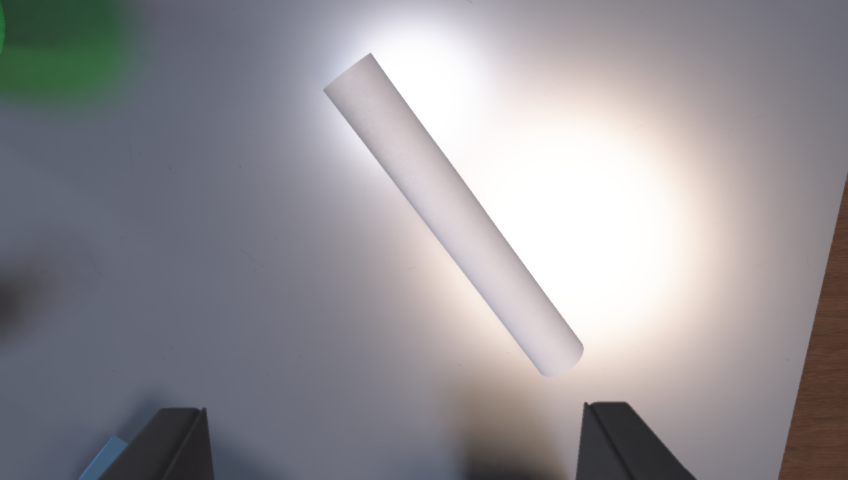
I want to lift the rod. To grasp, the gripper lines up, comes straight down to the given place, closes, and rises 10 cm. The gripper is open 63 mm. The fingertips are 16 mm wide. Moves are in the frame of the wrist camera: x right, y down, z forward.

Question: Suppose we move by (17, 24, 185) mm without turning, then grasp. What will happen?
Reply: A finger hits the rod on the way in.

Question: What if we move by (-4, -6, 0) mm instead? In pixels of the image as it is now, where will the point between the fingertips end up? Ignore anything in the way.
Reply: (375, 409)

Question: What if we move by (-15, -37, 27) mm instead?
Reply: (336, 231)

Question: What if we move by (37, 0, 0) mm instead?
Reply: (615, 445)

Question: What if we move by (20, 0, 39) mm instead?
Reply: (490, 386)

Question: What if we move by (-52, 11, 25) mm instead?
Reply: (160, 454)
